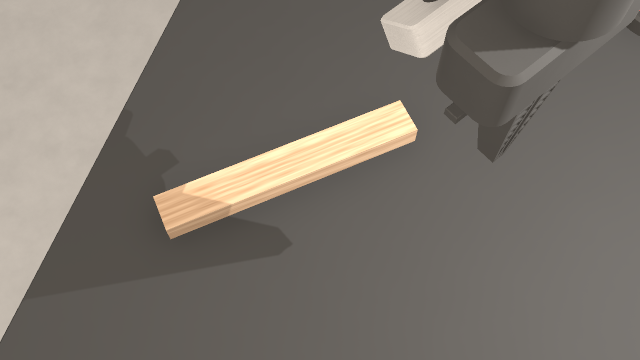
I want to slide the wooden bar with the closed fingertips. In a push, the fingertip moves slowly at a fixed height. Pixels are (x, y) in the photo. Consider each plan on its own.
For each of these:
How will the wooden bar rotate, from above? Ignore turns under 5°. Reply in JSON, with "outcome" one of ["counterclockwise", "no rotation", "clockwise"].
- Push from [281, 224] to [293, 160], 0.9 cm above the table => {"outcome": "no rotation"}
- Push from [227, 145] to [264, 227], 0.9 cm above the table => {"outcome": "counterclockwise"}
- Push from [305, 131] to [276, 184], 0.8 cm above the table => {"outcome": "no rotation"}
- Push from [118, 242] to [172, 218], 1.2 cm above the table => {"outcome": "no rotation"}
